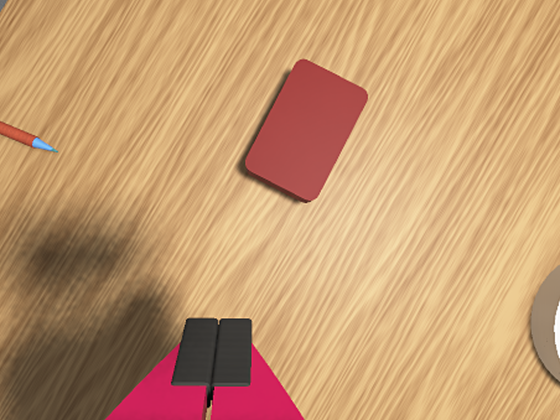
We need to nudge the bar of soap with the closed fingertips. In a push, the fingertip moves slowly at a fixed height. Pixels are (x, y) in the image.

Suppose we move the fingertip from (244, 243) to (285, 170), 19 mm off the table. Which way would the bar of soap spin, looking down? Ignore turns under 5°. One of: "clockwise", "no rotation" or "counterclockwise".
no rotation
